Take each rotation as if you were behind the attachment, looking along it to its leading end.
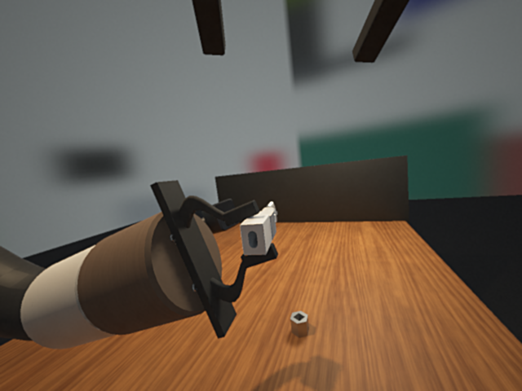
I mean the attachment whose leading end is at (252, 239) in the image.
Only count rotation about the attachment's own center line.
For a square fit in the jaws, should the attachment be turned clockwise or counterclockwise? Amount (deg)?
clockwise, 18 deg
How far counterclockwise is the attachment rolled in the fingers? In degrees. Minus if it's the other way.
18
